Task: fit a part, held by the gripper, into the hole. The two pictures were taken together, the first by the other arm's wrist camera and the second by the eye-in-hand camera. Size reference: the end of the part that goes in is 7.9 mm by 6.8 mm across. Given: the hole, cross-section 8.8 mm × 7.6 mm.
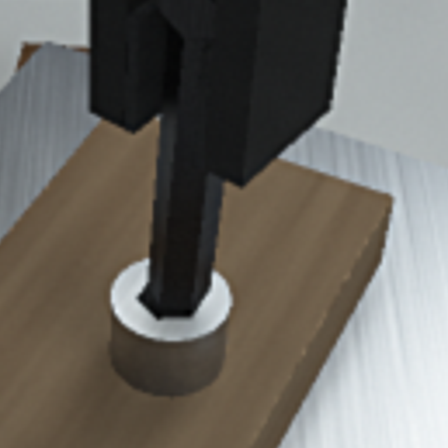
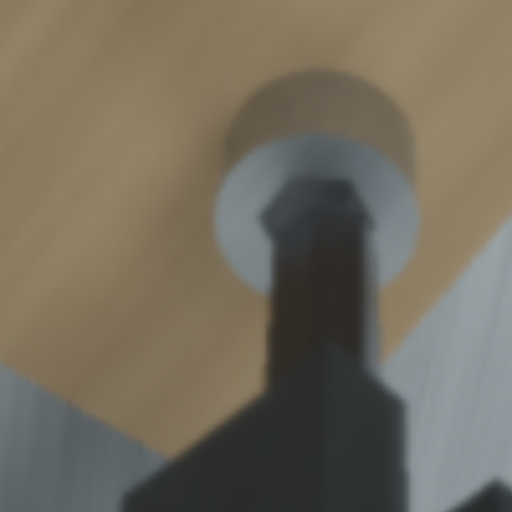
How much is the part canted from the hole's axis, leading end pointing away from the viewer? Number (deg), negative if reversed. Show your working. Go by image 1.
If it were straight, the part would be seen about 45° from end-on
It's seen about 40° from end-on
Its tail end leans 45 - 40 = 5° toward the viewer, so its leading end points away from the viewer
So: 5

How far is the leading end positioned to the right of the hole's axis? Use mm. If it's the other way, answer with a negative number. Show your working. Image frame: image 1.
Leading end at (178, 289), hole at (171, 297)
Gap along the axis ≈ 1.8 mm
Pushed straight in, it lands at (177, 299)
Its miss has a component of 6.9 px to the right
Scale that way ≈ 8.04 px/mm
Offset = 6.9 / 8.04 = 0.9 mm
So: 0.9

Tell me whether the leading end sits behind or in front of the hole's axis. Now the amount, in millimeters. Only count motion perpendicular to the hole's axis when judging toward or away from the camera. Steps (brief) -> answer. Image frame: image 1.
Image 1: leading end at (178, 289), hole at (171, 297)
Image 2: leading end at (326, 241), hole at (316, 222)
Let g be the gap along the axis, d the offset away from image 1's camera, and s the offset to the right in image 1
s ≈ 0.9 mm
In image 1 it looks 1.1 mm out along the axis: 0.71 g + 0.71 d = 1.1
In image 2 it looks 1.4 mm out along the axis: 0.51 g - 0.85 d + 0.13 s = 1.4
Solving: g = 1.9 mm, d = -0.4 mm
So: 0.4 mm in front

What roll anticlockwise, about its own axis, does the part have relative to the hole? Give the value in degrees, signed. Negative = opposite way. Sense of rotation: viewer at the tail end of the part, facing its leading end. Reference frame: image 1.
-11
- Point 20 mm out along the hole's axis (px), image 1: (178, 175)
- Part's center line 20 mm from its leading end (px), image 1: (190, 176)
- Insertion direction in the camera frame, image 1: [-0.04, 0.69, 0.73]
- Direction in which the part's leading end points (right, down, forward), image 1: [-0.06, 0.62, 0.78]
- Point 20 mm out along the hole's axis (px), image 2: (308, 381)
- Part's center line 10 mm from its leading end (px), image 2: (324, 328)
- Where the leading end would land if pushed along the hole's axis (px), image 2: (327, 228)
